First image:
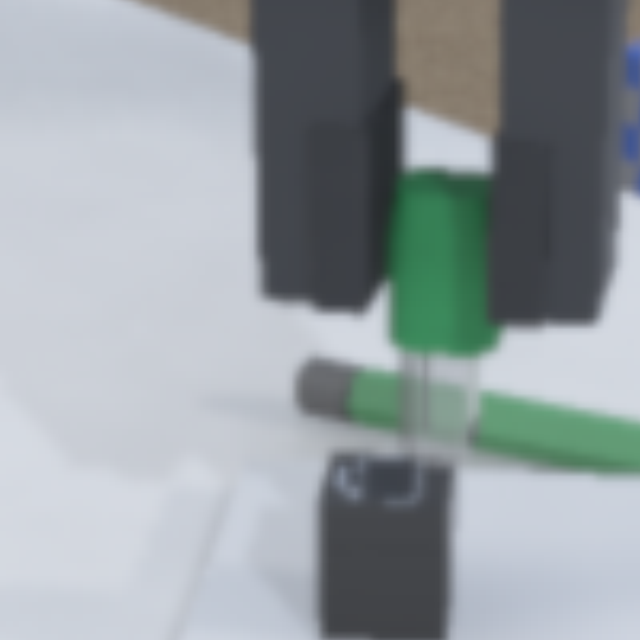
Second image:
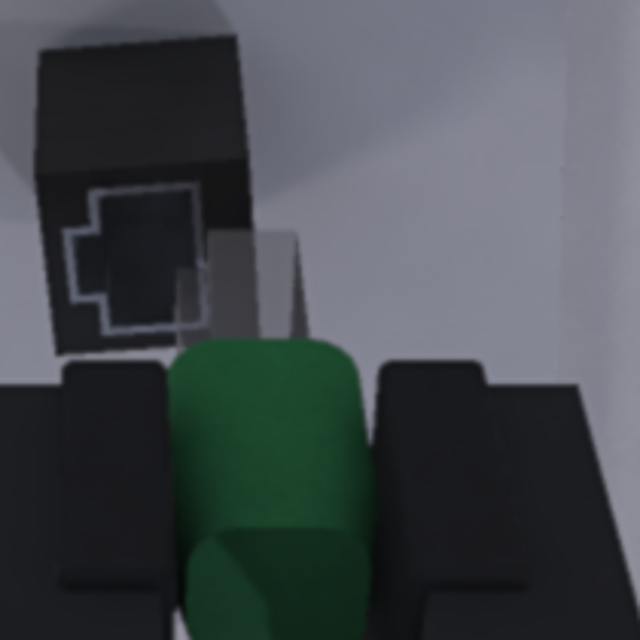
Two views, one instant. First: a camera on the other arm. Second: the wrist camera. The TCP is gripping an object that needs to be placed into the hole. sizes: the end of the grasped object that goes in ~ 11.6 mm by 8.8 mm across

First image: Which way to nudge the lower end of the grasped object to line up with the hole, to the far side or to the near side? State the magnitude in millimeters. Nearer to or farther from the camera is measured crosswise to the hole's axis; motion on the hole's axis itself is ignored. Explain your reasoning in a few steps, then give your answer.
The first image: tip at [446, 449], hole at [388, 479]
The second image: tip at [248, 293], hole at [149, 259]
Let g be the gap along the axis, d the offset away from the first image's camera, and s the offset to the right in the first image
s ≈ 7.3 mm
In the first image it looks 3.9 mm out along the axis: 0.92 g + 0.4 d - 0.01 s = 3.9
In the second image it looks 2.8 mm out along the axis: 0.55 g - 0.83 d - 0.1 s = 2.8
Solving: g = 4.8 mm, d = -1.1 mm
So: Far side, 1.1 mm

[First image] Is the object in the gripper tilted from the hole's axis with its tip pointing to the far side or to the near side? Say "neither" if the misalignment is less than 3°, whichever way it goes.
neither
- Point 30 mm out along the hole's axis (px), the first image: [387, 253]
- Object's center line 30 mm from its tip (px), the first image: [448, 220]
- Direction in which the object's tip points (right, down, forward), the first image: [-0.07, 0.87, 0.48]
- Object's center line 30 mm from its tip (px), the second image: [272, 549]
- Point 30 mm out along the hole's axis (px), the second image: [158, 504]
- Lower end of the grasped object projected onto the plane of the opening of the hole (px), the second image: [245, 259]
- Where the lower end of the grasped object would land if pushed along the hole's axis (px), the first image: [445, 484]

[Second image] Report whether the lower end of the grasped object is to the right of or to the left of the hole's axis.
Right

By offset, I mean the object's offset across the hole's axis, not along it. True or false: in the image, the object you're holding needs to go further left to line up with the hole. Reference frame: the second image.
True
